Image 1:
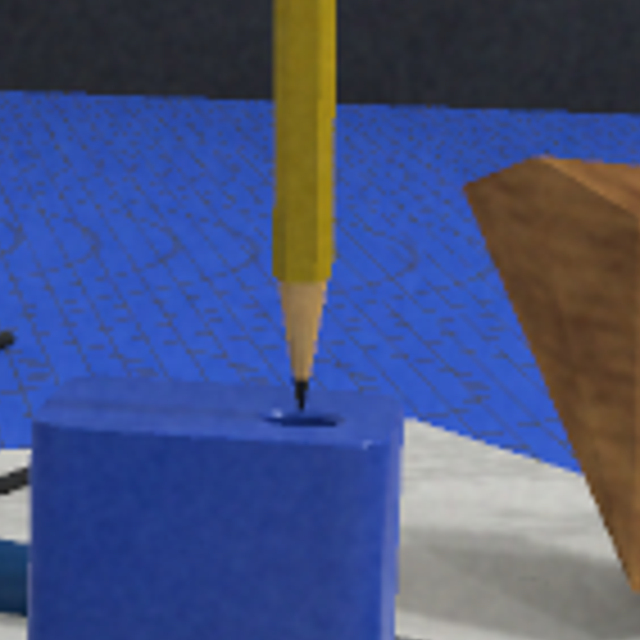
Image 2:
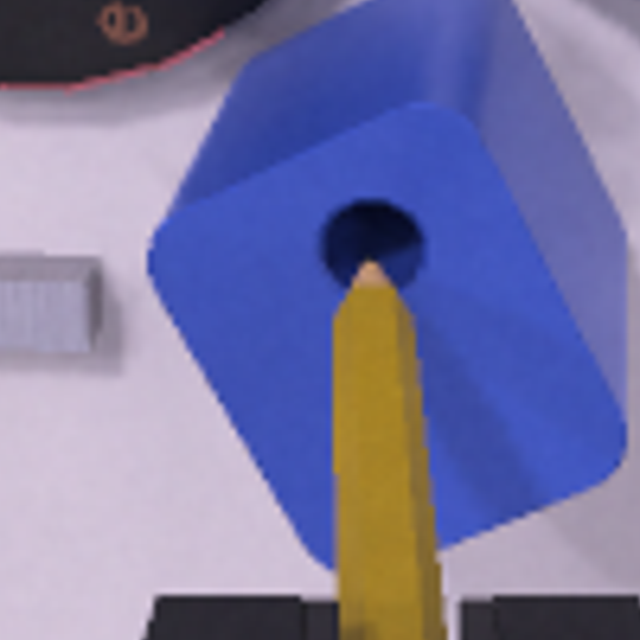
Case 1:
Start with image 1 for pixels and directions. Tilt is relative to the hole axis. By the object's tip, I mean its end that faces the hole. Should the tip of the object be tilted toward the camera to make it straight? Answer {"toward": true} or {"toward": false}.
{"toward": true}
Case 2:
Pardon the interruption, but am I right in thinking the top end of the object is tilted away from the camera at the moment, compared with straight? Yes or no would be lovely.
No
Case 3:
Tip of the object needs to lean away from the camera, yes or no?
No
